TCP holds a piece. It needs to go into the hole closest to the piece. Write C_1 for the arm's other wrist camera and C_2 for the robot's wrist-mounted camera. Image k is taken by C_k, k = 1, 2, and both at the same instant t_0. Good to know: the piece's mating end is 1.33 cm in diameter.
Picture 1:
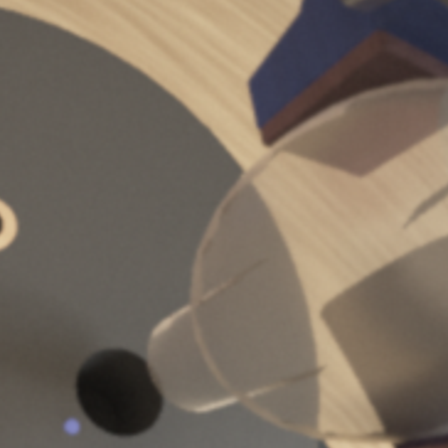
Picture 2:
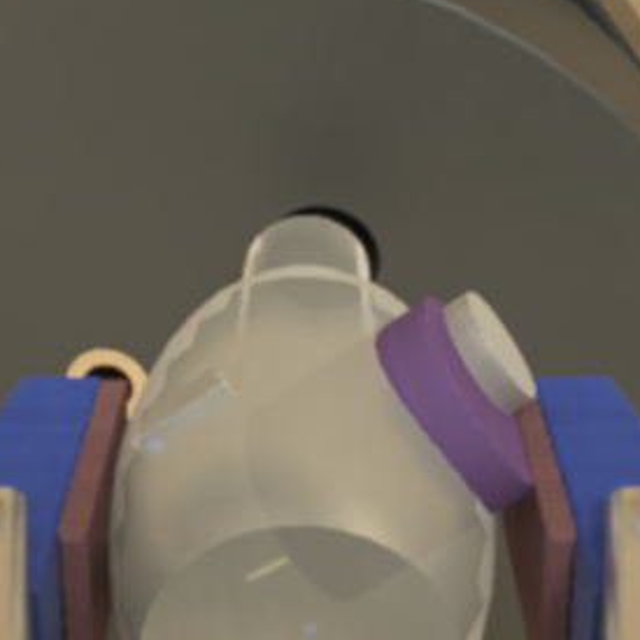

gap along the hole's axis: 1.21 cm
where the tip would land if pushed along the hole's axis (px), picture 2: (317, 216)
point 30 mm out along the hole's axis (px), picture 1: (214, 309)
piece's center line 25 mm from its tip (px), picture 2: (304, 405)
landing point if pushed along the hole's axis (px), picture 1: (155, 390)
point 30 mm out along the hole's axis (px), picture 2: (290, 419)
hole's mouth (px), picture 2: (322, 258)
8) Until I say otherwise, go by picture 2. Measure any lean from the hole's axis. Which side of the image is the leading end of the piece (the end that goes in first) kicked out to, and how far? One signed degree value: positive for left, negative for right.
5°
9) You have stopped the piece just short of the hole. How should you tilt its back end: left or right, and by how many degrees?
Left, 5°
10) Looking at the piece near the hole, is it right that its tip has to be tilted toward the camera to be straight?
Yes
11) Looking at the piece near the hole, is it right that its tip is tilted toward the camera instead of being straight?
No
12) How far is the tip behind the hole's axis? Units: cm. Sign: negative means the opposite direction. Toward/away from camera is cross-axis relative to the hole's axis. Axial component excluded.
-0.54
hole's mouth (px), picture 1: (120, 391)
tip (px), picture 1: (189, 363)
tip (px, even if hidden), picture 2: (306, 269)
